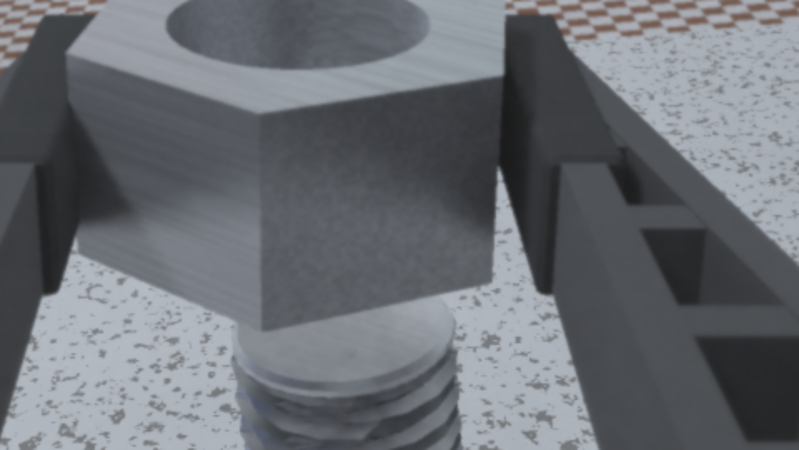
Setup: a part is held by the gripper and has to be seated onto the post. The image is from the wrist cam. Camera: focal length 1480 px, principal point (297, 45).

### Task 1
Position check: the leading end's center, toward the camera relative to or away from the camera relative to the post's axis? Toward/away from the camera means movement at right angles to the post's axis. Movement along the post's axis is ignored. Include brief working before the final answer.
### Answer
Leading end at (298, 216), post at (341, 322)
Gap along the axis ≈ 11.5 mm
Pushed straight on, it lands at (310, 337)
Its miss has a component of 11.8 px toward the camera
Scale that way ≈ 6.19 px/mm
Offset = 11.8 / 6.19 = 1.9 mm
So: Toward
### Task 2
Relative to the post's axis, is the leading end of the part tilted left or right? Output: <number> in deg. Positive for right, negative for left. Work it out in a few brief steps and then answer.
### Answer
Leading end at (298, 216)
10 mm back along its center line: (298, 104)
If it were straight, that would be at (286, 104)
The difference has a component of 11.7 px right
At about 12.51 px/mm, that's 11.7 / 12.51 = 0.9 mm
Its top leans asin(0.9 / 10) = 5° that way, so its leading end points left
So: -5
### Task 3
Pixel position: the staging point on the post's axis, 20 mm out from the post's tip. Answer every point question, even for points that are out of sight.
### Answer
(320, 109)
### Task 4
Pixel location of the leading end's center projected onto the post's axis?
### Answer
(329, 202)
